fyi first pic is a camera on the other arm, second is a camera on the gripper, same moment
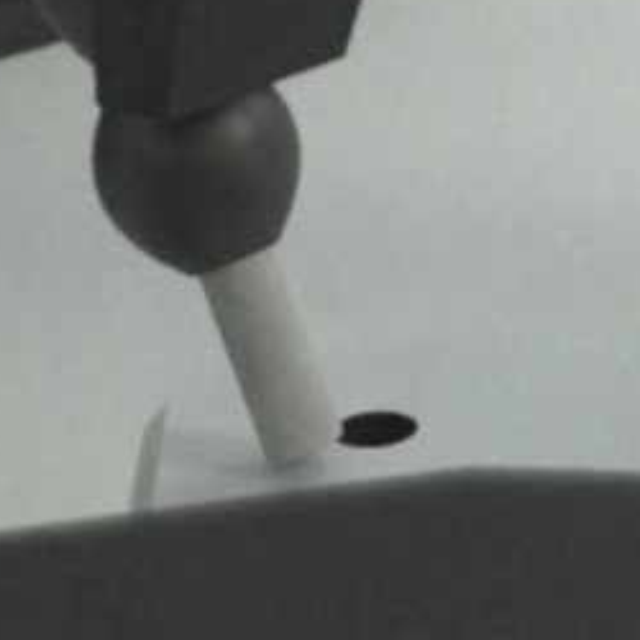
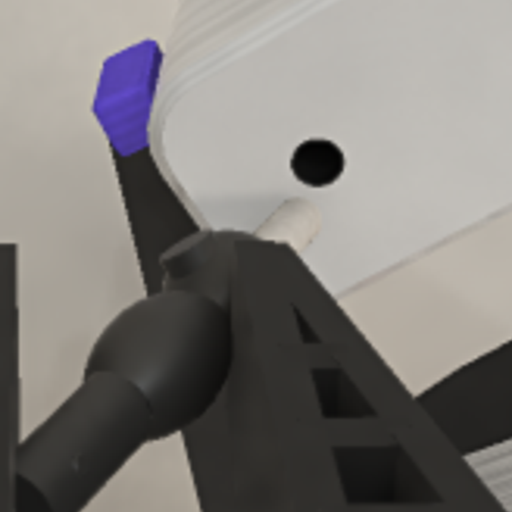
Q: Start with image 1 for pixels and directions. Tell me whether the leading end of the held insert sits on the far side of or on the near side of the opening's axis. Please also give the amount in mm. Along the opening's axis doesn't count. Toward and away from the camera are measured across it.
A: near side, 3.1 mm

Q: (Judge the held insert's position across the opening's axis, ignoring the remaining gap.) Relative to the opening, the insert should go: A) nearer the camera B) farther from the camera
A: B

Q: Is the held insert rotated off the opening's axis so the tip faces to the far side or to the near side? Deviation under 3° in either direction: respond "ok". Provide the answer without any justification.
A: near side

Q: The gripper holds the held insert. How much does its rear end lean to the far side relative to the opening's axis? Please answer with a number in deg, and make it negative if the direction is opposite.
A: 12

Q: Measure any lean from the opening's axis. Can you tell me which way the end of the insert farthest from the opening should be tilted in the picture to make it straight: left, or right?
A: Right

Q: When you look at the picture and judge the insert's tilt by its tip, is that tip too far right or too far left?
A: The tip is too far right.

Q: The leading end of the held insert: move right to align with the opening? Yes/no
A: yes
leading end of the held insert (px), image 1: (305, 447)
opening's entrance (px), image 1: (374, 429)
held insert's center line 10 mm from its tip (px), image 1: (227, 237)
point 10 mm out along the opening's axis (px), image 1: (361, 222)
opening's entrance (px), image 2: (317, 162)
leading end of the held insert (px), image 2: (301, 217)
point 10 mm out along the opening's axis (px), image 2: (313, 223)
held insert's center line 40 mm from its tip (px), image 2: (54, 473)
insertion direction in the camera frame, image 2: [0.13, -0.58, 0.81]
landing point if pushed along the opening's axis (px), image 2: (301, 213)
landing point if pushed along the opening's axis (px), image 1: (306, 464)

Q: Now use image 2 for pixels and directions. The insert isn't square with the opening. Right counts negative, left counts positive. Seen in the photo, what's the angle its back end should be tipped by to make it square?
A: -21°

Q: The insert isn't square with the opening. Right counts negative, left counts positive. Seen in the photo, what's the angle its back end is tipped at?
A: 21°
